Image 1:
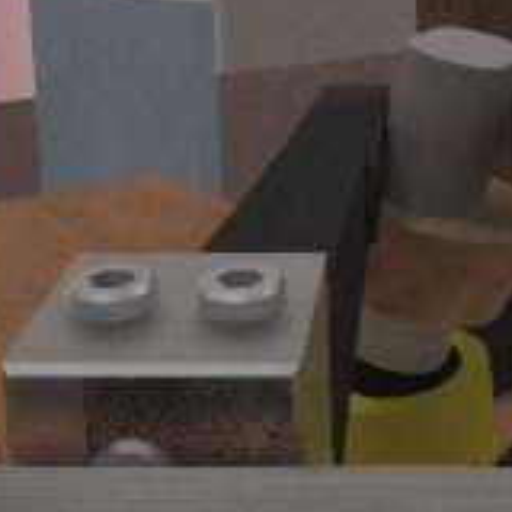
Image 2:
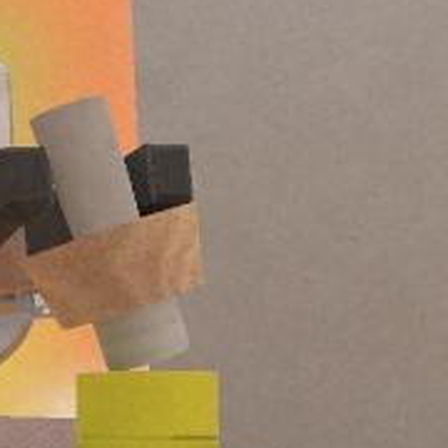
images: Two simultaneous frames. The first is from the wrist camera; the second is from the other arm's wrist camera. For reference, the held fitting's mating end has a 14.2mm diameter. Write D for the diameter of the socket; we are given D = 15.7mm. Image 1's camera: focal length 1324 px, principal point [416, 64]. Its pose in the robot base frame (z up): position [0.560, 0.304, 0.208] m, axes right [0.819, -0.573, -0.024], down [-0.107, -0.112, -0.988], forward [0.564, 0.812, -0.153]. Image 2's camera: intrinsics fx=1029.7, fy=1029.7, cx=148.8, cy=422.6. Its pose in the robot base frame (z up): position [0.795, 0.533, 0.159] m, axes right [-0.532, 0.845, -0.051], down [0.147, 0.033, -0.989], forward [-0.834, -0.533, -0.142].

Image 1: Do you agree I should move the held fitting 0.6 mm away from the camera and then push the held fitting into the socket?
Not yet. That move goes the wrong way. Swing the held fitting's rear end 20° left, pivoting on its tip. Shift the held fitting 0.6 mm toward the camera. Then slide it straight in.
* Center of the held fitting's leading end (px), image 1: [393, 347]
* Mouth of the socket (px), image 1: [398, 365]
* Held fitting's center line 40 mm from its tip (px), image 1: [467, 57]
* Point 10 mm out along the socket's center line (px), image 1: [389, 296]
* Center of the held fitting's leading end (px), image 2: [149, 359]
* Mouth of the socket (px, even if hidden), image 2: [146, 374]
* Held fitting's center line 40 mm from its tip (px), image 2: [71, 122]
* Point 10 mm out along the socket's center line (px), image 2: [146, 313]
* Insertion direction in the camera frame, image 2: [0.01, 1.00, 0.00]
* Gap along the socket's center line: 2.4 mm
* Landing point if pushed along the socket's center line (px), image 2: [149, 373]
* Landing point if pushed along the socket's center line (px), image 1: [396, 364]

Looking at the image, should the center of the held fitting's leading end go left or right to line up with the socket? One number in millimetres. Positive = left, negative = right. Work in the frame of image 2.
+0.5
